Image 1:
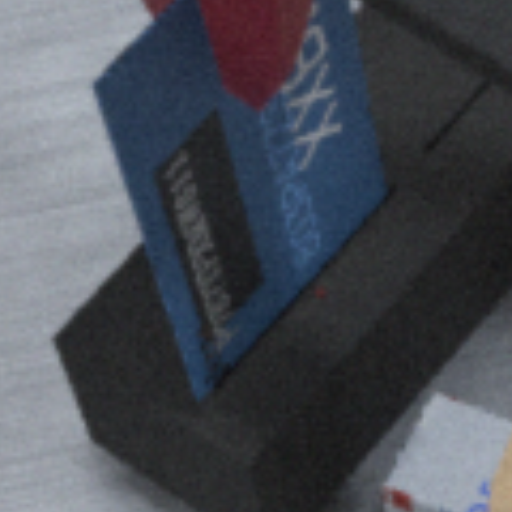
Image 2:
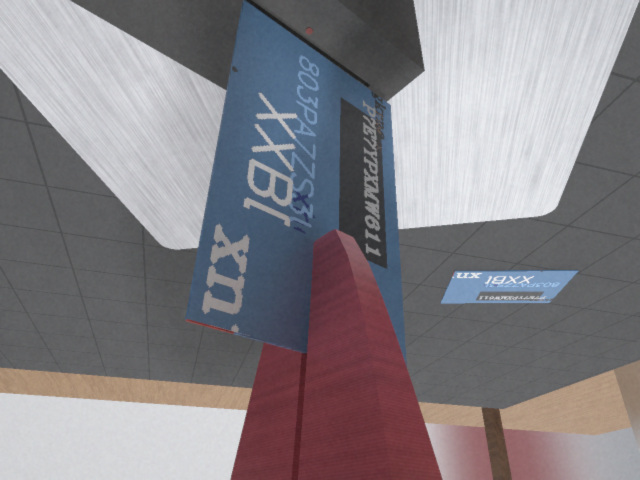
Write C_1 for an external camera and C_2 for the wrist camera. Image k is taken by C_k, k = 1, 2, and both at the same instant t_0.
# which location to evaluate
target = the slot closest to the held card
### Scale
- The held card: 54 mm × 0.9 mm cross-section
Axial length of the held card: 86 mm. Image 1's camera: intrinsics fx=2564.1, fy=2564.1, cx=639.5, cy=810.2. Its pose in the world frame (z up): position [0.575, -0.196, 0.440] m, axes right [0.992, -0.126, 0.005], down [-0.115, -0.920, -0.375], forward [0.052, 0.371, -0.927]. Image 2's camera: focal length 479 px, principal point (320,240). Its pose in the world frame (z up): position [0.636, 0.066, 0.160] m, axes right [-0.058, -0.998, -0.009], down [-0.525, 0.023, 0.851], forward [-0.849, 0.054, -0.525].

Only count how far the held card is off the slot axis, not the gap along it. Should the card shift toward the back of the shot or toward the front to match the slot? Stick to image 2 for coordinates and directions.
Toward the front

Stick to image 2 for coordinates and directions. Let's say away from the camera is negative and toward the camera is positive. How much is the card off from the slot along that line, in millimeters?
-2 mm

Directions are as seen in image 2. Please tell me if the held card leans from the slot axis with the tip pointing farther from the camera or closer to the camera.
Closer

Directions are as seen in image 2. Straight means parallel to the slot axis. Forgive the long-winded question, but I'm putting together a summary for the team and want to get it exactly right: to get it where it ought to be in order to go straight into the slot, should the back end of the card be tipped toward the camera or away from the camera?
Toward

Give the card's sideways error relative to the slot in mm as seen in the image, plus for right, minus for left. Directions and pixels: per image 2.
+7 mm

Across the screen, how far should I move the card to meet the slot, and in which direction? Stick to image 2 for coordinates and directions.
7 mm to the left

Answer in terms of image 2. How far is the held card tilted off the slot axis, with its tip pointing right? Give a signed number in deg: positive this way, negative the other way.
1
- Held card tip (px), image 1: (293,295)
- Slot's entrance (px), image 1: (306,284)
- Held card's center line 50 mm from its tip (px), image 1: (248,118)
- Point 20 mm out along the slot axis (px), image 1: (293,221)
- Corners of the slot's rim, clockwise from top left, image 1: (390,186), (395,190), (220,385), (215,382)
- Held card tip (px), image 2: (324,58)
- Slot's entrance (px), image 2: (301,38)
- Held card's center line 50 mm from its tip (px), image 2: (318,203)
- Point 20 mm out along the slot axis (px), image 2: (299,85)
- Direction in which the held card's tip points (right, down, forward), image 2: [0.03, -0.86, 0.50]
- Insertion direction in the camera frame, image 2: [0.01, -0.85, 0.53]
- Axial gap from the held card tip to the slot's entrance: 7 mm
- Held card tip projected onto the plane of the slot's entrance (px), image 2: (324,44)
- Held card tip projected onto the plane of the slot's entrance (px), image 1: (297,315)

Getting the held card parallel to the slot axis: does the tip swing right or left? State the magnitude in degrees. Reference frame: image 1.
Left, 1°

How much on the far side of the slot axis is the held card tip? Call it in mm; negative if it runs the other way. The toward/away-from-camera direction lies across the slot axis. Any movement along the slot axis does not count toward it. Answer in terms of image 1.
-6

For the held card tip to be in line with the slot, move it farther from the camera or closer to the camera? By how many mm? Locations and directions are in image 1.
Farther, 6 mm
